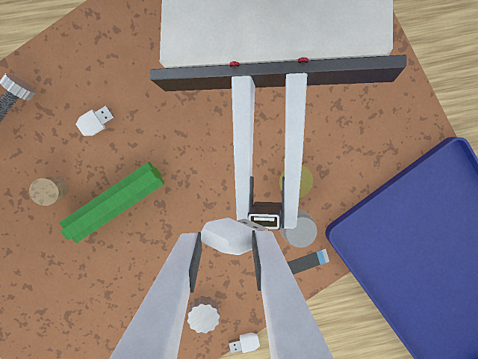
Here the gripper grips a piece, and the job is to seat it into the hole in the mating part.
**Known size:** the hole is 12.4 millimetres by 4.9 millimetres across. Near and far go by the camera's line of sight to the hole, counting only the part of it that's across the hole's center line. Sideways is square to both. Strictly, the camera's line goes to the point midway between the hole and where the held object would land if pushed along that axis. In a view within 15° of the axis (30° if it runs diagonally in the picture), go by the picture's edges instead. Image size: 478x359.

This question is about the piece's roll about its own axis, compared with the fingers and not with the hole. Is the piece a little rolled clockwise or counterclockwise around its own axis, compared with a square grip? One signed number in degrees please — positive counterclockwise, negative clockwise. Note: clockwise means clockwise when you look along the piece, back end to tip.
-19
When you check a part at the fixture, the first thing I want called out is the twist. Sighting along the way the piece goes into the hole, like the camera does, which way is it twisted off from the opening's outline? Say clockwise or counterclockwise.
clockwise
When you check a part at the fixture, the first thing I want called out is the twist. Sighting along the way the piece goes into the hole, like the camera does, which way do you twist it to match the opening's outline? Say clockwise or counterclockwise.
counterclockwise
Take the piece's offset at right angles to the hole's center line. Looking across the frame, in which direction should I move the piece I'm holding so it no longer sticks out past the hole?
To the right.
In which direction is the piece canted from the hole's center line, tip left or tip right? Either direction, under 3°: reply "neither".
right
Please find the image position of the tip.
(255, 228)
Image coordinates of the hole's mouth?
(263, 221)
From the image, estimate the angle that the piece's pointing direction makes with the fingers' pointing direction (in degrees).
34°
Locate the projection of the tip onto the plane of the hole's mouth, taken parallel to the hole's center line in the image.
(258, 219)
